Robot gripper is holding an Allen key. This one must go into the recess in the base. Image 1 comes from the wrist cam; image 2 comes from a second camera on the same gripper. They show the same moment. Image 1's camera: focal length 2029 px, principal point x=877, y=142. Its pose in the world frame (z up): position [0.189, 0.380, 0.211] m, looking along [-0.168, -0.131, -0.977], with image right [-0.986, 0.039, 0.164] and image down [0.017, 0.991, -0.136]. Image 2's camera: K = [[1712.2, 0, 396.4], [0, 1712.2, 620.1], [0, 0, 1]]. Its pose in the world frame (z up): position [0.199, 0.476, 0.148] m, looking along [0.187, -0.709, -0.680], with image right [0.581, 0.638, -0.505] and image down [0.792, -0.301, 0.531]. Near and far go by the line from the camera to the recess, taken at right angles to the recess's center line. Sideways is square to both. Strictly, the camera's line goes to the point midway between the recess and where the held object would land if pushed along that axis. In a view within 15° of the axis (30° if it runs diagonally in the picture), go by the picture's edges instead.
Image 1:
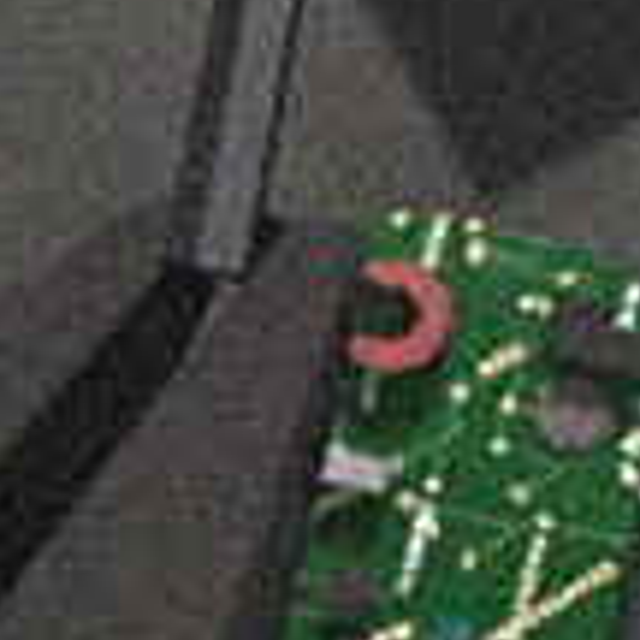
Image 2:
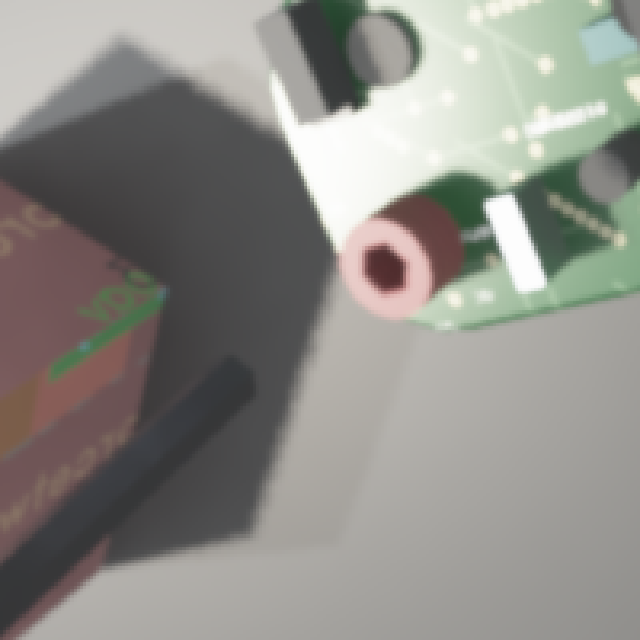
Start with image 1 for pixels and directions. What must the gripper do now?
Swing the Allen key's back end 4 degrees right, pivoting on its tip. Turn it 6 degrees clockwise, as seen from its back end. Shift the Allen key 0.5 mm left and 1.1 mm toward the top of the picture. Then slide it straight in.
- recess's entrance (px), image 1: x=392, y=314
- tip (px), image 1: x=376, y=311
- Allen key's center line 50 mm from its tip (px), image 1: x=241, y=239
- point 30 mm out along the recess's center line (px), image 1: x=365, y=293
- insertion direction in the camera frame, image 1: [-0.16, 0.14, 0.98]
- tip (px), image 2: x=237, y=376
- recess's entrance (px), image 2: x=384, y=269
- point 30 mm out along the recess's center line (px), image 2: x=202, y=409
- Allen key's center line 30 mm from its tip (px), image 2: x=16, y=579
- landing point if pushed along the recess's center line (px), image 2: x=389, y=259
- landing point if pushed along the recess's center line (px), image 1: x=397, y=327
